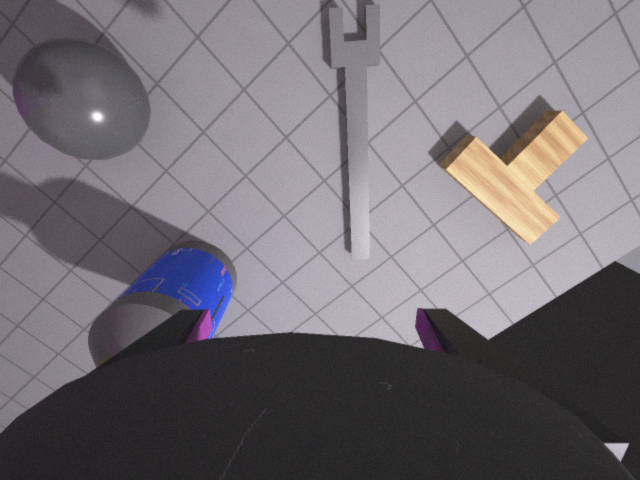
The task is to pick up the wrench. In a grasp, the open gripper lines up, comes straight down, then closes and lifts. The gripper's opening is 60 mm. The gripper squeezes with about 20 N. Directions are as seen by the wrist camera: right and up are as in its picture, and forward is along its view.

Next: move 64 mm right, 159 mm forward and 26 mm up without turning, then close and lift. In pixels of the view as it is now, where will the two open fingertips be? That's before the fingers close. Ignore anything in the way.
[362, 235] and [440, 235]

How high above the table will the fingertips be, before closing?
3 mm

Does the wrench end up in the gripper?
No.

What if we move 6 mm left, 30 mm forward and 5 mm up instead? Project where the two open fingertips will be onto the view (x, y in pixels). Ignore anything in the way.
[219, 287] and [376, 286]

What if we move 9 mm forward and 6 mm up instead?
[220, 293] and [407, 292]

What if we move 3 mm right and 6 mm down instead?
[221, 339] and [426, 338]
